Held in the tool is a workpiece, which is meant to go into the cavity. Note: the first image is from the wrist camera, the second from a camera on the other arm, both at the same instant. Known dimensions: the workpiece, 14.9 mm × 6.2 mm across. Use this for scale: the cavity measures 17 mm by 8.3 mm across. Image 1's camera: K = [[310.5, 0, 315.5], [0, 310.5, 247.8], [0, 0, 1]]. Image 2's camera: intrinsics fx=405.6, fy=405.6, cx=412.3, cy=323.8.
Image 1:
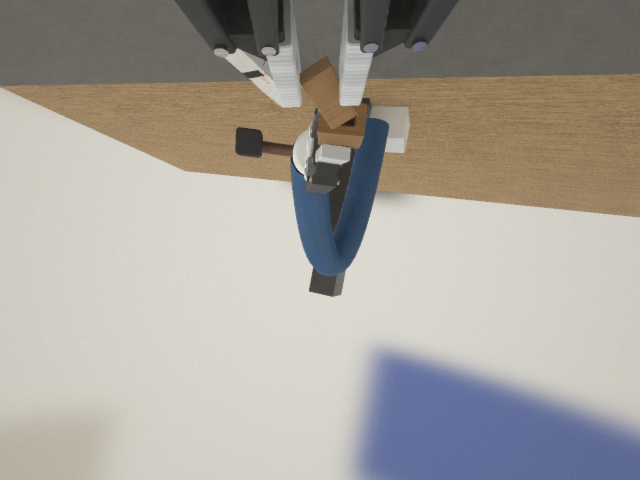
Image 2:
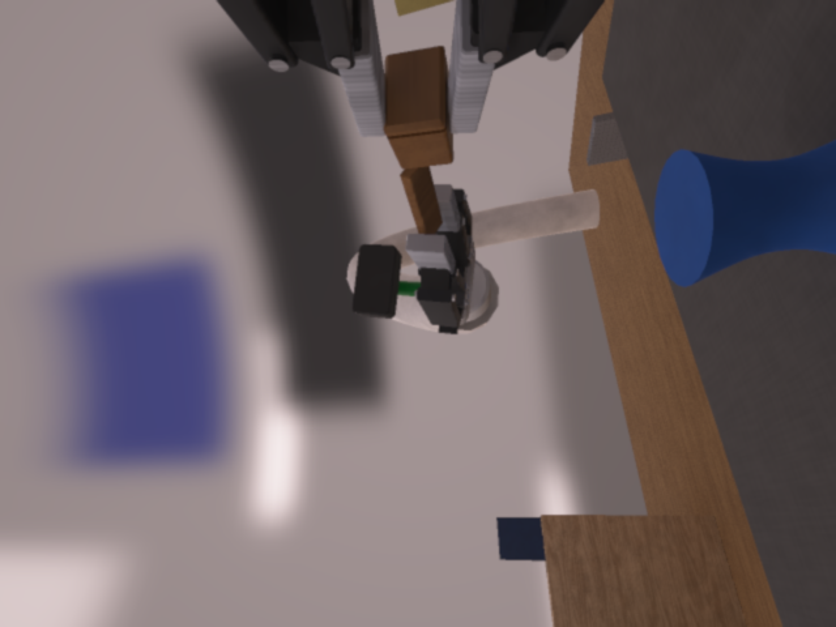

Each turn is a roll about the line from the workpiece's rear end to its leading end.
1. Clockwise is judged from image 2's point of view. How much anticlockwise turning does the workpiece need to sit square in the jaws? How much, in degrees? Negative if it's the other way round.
21
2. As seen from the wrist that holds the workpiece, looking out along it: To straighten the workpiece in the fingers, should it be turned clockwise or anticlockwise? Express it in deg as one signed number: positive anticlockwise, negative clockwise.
-21
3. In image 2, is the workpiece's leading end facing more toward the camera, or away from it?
toward
